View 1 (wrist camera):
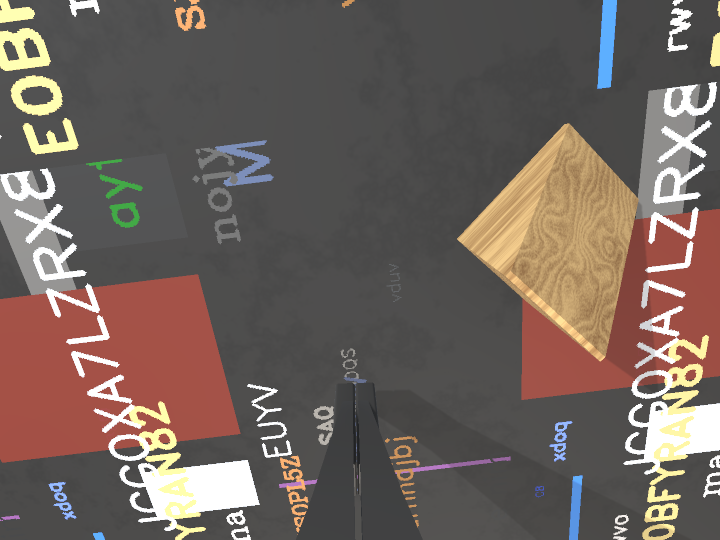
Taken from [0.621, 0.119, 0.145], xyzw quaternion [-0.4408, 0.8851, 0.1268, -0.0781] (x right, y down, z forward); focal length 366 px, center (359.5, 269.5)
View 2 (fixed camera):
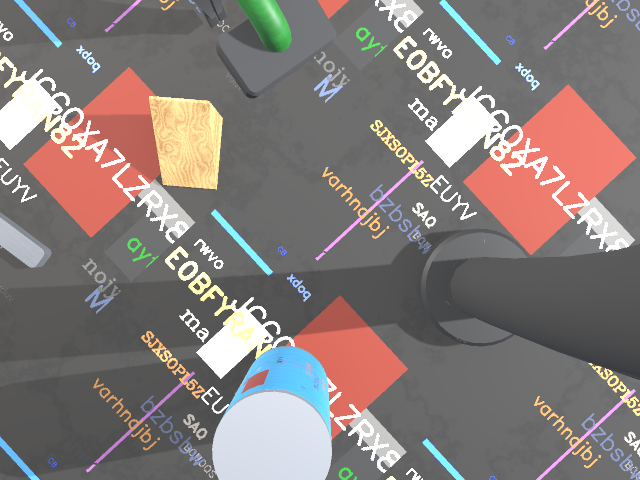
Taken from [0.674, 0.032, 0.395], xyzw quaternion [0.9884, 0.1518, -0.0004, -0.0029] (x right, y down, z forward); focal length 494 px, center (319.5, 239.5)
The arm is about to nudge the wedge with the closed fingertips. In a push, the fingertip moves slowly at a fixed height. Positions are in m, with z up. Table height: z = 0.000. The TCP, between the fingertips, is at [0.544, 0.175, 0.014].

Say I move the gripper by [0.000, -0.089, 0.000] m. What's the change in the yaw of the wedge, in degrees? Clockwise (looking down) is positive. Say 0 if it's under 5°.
-23
